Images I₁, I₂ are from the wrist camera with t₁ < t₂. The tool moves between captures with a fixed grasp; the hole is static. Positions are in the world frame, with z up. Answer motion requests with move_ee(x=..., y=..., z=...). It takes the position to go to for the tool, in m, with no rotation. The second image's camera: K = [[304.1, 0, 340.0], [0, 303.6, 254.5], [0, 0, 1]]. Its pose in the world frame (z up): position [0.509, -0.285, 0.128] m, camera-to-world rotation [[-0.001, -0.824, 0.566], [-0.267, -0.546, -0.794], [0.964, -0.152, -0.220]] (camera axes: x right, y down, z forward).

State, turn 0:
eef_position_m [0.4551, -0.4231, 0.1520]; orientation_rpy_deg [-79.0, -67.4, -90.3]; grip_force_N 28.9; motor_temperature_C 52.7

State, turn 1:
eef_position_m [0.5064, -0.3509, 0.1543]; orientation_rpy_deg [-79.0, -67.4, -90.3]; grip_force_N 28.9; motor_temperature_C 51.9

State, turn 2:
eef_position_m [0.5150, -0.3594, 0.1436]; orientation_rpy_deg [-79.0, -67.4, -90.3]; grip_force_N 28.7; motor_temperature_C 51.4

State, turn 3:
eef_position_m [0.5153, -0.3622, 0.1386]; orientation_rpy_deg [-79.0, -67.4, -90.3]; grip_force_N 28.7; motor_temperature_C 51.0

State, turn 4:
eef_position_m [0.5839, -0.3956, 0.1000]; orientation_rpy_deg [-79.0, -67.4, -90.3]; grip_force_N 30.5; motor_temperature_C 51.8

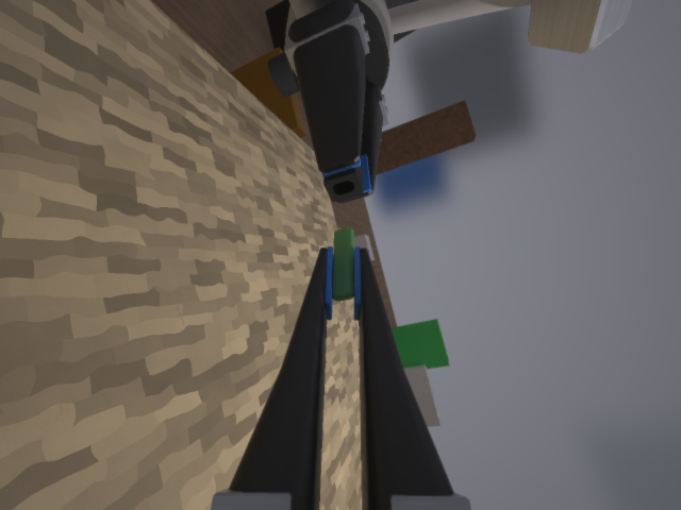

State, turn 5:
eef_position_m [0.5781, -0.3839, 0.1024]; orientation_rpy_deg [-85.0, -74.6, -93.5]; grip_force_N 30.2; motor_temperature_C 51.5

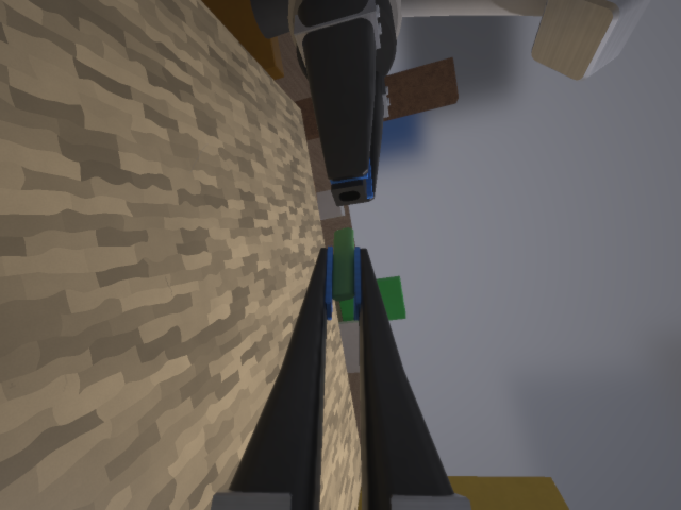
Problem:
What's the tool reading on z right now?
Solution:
0.1024
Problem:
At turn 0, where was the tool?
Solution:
[0.4551, -0.4231, 0.1520]
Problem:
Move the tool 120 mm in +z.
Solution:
move_ee(x=0.5781, y=-0.3839, z=0.2224)
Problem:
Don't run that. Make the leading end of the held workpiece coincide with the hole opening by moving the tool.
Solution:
move_ee(x=0.5949, y=-0.3804, z=0.1059)
